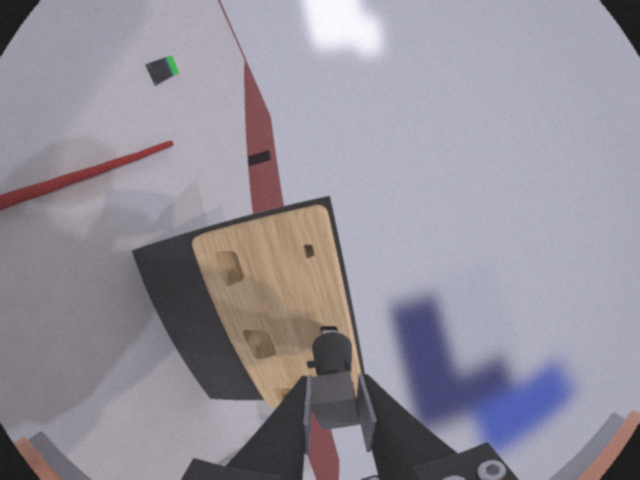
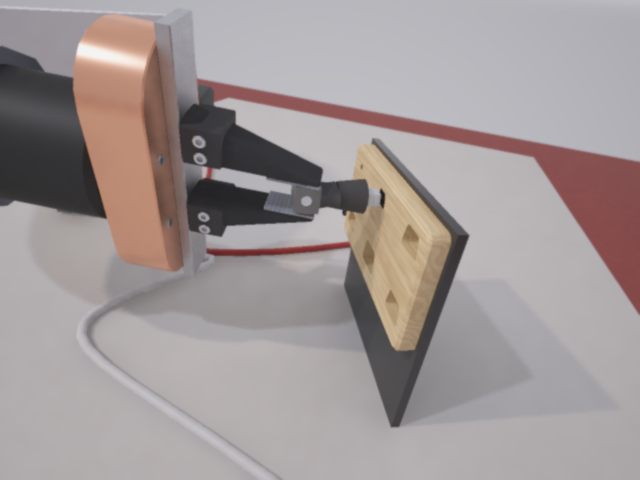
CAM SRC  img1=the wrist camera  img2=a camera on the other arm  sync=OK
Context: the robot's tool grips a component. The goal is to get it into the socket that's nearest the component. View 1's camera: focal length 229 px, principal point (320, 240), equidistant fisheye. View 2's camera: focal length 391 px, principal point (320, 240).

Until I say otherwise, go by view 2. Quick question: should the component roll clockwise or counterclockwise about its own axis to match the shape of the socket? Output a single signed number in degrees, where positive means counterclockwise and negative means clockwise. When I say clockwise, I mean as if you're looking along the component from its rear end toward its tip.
0
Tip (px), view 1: (331, 337)
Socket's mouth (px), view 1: (330, 334)
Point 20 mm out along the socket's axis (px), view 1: (332, 365)
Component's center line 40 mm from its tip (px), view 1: (336, 411)
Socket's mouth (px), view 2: (381, 197)
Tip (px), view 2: (377, 197)
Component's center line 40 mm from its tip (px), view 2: (297, 193)
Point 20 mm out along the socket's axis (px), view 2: (342, 195)
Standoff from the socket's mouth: 2 mm
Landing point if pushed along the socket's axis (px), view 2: (381, 197)
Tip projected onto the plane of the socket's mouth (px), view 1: (331, 334)
